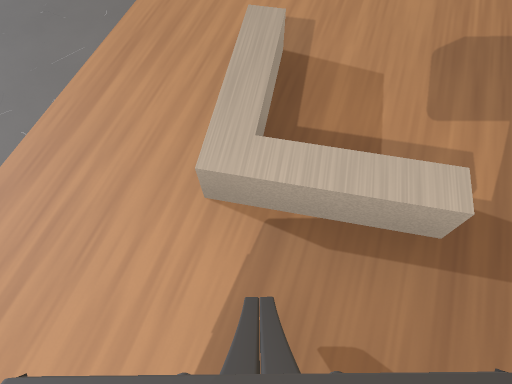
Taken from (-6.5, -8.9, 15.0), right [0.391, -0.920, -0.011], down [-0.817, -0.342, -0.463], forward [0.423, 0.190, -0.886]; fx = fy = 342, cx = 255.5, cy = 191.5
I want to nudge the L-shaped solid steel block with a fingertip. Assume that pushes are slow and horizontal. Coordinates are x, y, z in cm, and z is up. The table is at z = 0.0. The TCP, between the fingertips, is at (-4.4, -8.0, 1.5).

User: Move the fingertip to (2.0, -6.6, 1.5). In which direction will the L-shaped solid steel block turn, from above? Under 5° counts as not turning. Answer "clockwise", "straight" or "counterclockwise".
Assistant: straight

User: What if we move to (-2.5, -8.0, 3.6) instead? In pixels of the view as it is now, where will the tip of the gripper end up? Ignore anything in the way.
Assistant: (279, 241)

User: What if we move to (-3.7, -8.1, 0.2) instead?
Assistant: (267, 293)

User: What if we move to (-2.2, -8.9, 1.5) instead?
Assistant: (300, 261)

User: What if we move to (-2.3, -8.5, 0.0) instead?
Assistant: (287, 267)
